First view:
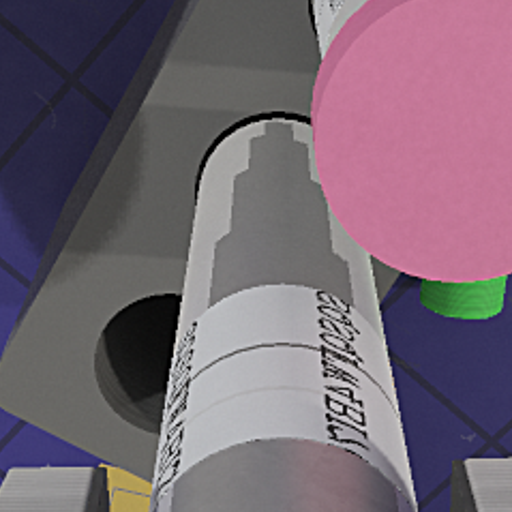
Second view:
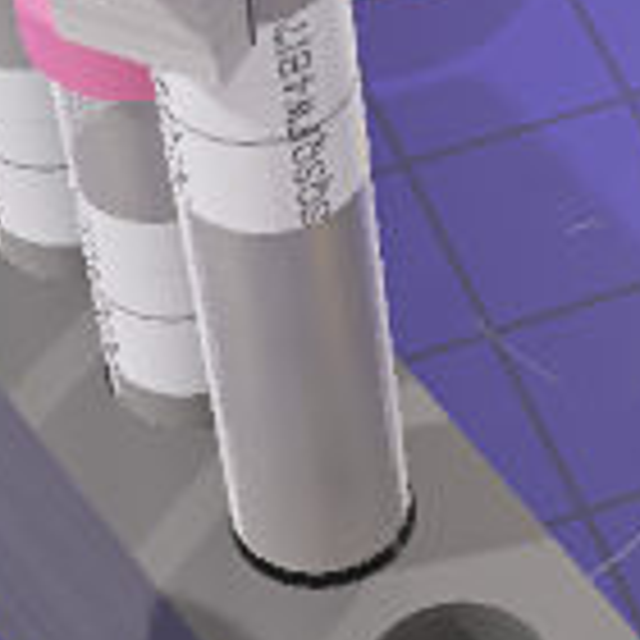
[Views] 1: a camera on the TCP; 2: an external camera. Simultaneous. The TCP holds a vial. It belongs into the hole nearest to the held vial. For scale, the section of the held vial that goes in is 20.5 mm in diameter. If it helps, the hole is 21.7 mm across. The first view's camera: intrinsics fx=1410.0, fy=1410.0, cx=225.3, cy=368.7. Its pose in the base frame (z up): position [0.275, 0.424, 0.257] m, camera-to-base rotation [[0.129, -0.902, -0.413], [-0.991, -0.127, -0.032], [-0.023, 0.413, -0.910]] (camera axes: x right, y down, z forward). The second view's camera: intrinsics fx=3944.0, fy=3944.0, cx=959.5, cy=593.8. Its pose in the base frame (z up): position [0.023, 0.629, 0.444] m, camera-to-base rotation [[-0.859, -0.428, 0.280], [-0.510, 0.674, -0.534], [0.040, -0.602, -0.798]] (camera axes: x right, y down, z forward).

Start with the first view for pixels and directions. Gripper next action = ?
It's lined up and straight, so push it straight in.
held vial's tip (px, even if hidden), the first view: [277, 194]
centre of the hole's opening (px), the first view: [277, 192]
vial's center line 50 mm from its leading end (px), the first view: [280, 347]
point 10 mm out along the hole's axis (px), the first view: [278, 216]
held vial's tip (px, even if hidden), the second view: [321, 508]
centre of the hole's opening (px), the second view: [323, 515]
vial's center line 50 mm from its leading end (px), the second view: [278, 220]
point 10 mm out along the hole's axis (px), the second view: [315, 461]
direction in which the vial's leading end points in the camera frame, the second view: [-0.04, 0.60, 0.80]
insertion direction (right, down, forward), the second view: [-0.04, 0.60, 0.80]
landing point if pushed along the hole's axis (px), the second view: [322, 514]
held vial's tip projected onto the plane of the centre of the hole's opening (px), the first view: [277, 191]
